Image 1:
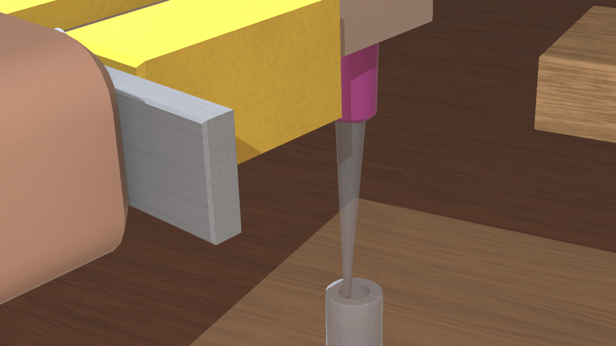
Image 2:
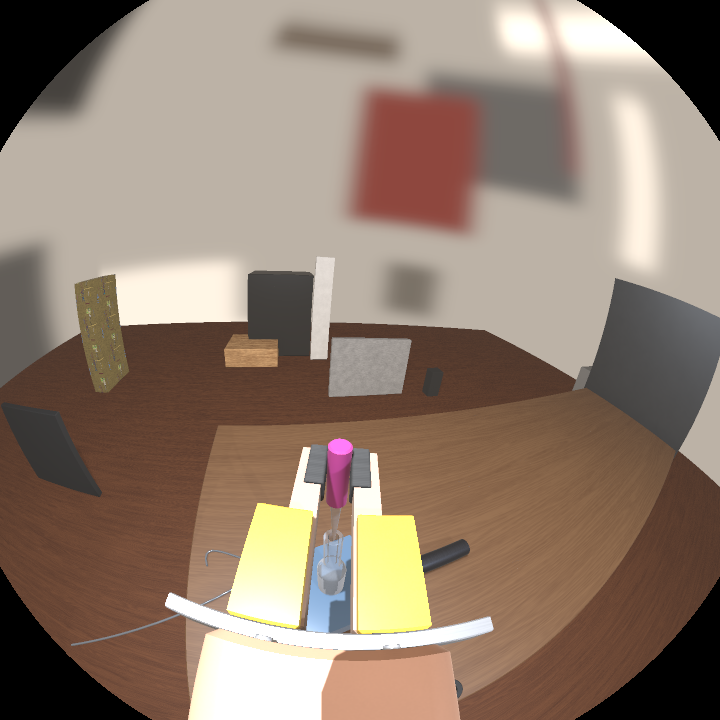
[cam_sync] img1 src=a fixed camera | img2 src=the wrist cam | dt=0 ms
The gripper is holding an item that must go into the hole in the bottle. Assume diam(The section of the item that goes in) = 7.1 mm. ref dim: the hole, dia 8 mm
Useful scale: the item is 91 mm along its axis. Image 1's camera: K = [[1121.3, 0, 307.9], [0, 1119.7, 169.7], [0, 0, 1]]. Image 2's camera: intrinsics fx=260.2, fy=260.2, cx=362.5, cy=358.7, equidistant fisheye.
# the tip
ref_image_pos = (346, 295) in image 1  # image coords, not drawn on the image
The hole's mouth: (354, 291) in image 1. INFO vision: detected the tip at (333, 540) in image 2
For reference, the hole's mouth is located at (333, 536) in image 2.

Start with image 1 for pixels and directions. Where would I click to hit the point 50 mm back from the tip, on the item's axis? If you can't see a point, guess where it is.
(350, 104)
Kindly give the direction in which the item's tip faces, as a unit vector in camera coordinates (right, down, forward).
[-0.01, 0.92, 0.39]
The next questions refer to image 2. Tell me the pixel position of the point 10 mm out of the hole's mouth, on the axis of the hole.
(334, 530)
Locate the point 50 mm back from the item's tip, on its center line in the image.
(336, 498)
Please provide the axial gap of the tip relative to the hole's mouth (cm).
0.0 cm
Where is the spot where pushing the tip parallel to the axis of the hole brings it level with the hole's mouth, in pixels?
(333, 540)
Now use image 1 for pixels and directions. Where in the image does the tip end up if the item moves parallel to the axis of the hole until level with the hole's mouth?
(346, 296)
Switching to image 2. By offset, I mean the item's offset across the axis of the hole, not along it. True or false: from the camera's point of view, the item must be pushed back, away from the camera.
True
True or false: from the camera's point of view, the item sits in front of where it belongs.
True
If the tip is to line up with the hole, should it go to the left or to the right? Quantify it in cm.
0.0 cm
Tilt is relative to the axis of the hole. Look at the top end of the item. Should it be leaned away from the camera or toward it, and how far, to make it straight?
Toward the camera, 2 degrees
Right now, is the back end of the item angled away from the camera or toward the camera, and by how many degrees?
Away from the camera, 2 degrees
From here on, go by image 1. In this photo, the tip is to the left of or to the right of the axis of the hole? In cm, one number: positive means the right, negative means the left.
-0.2
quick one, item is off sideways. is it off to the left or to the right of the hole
to the left
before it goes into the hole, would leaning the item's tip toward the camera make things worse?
yes
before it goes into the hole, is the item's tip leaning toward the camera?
yes
